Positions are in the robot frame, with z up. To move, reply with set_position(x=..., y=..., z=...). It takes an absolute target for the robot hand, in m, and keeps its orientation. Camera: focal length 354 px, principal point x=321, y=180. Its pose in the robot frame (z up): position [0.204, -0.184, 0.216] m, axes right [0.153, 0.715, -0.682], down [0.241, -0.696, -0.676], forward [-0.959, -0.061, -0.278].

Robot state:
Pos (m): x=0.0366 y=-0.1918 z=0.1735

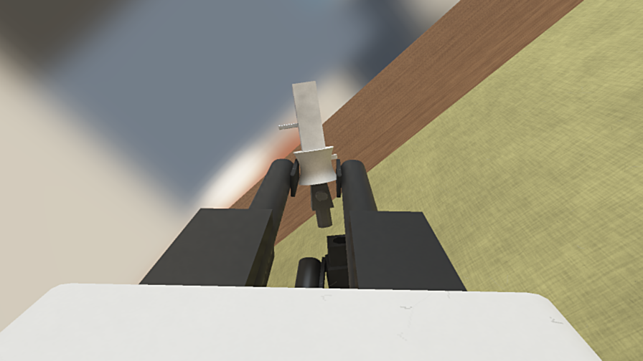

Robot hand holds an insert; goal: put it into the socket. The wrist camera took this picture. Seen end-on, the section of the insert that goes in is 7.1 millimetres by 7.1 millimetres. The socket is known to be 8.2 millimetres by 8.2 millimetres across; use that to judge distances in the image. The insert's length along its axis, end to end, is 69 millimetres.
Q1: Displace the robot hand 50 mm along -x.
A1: set_position(x=-0.0134, y=-0.1918, z=0.1735)
